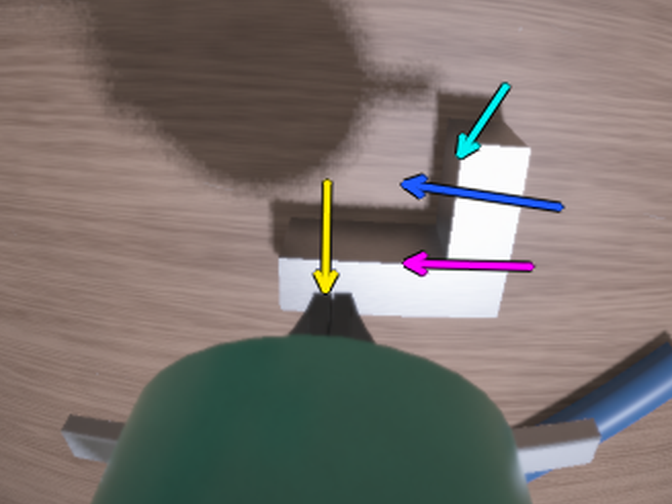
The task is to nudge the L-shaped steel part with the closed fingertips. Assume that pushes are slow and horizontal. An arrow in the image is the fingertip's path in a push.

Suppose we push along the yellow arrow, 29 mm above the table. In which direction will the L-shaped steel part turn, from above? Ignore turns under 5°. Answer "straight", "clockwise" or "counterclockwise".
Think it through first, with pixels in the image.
The push goes from (327, 182) to (325, 289).
In the image, it goes mostly down.
The center of mass is at (420, 241). Projected to the push's height, it's at (423, 256).
The push's line passes left of the center of mass.
Pushing down, left of the center of mass, turns it counterclockwise.
Answer: counterclockwise
